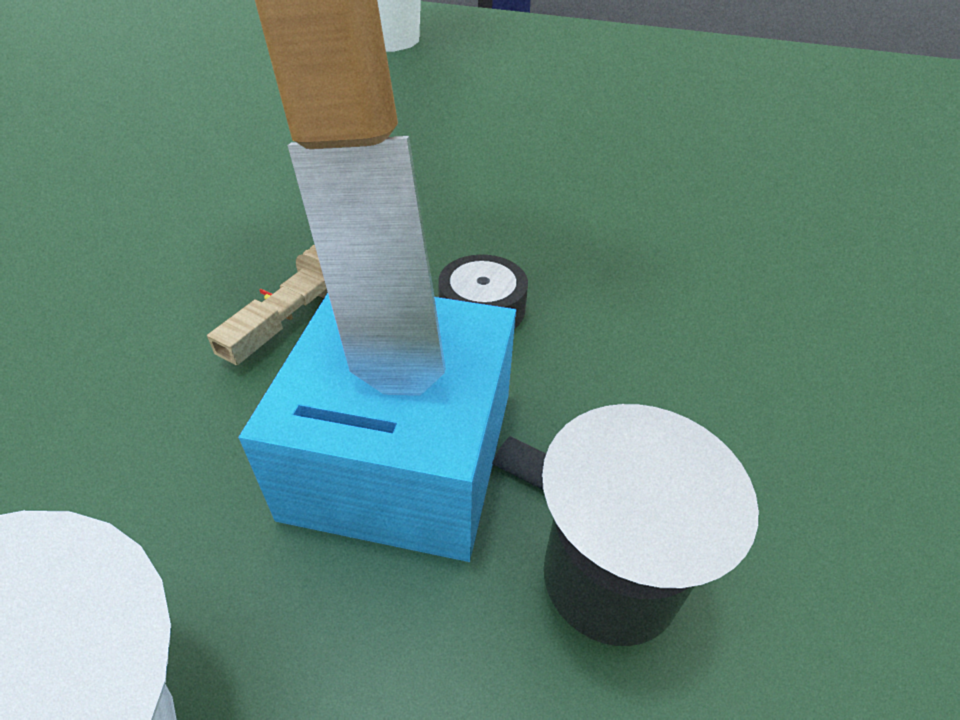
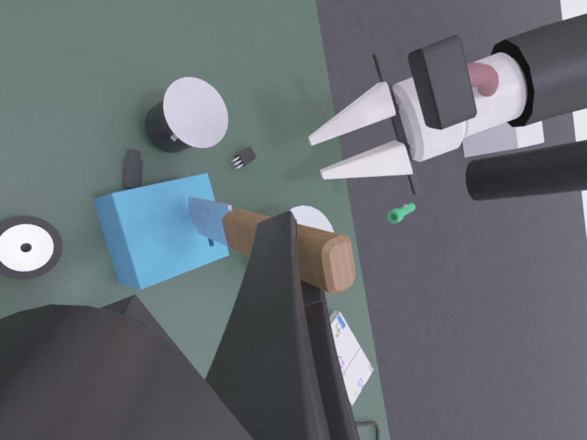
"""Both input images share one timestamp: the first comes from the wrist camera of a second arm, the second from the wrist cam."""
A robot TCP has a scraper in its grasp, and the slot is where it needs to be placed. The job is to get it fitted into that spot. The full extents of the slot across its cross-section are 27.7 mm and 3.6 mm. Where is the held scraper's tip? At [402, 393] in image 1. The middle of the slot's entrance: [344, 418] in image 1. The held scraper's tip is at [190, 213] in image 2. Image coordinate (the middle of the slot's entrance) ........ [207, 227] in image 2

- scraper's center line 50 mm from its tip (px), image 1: [364, 219]
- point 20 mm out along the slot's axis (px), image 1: [333, 365]
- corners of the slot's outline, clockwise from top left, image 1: [298, 404], [397, 422], [392, 432], [292, 414]
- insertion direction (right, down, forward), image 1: [-0.02, 0.70, 0.71]
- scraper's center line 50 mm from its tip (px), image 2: [221, 224]
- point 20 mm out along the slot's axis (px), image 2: [222, 226]
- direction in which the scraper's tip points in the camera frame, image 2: [-0.57, -0.14, 0.81]
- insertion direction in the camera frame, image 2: [-0.66, 0.05, 0.75]
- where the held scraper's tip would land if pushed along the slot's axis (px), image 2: [189, 213]
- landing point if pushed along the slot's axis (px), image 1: [402, 398]
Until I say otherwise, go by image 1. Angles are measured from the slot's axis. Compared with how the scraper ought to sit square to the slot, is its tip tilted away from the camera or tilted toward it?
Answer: Toward it
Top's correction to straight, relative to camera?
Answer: 11.5° toward the camera.
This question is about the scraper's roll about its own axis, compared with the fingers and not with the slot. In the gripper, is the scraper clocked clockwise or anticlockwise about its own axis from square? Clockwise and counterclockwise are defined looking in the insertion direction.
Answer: clockwise
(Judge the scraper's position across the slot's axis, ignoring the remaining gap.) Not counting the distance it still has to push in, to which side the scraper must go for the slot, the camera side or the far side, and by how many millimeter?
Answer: To the camera side, 3.7 mm.
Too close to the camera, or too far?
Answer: Too far.
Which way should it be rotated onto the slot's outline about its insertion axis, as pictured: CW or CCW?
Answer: CW
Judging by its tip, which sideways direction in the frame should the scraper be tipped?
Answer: Left
